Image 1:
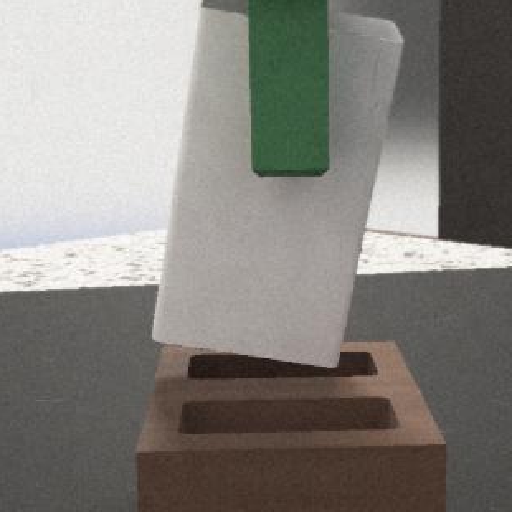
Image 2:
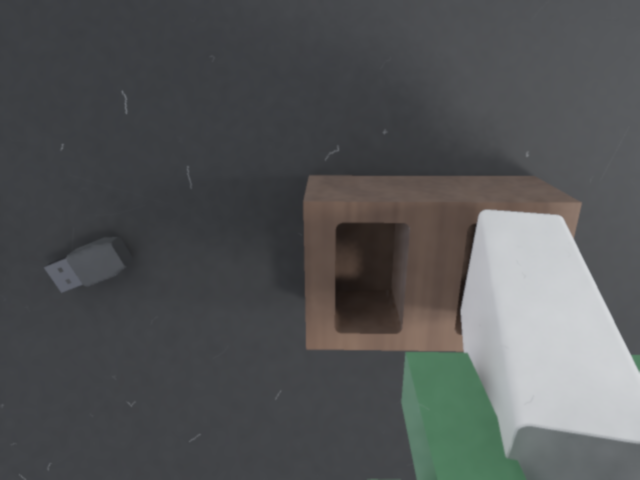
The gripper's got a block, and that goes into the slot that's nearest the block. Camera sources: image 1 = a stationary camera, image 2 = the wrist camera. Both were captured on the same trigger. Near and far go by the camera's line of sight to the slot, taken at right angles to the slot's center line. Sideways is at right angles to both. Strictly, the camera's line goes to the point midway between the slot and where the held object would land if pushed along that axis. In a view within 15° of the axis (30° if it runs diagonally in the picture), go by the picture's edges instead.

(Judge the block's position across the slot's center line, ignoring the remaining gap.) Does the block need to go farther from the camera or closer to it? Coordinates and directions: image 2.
Farther from the camera, by 6 mm.
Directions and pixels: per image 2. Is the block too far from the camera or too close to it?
Too close to the camera, by 6 mm.
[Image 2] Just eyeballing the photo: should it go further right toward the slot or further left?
It should go further left.
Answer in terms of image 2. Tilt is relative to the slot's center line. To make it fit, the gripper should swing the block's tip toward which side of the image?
Left
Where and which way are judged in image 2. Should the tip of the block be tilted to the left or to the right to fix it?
The tip should be tilted to the left.
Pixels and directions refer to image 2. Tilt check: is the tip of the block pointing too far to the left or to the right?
right
